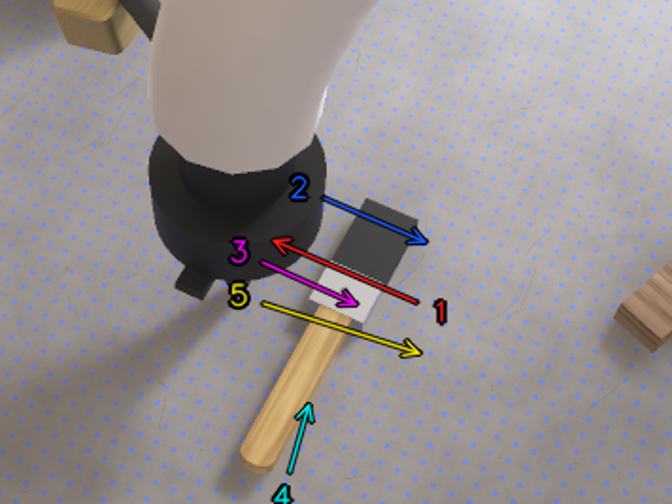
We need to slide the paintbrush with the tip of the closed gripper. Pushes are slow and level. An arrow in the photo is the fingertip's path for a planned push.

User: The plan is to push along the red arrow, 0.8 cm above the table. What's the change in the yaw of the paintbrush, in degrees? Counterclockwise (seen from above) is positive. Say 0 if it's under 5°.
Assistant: 42
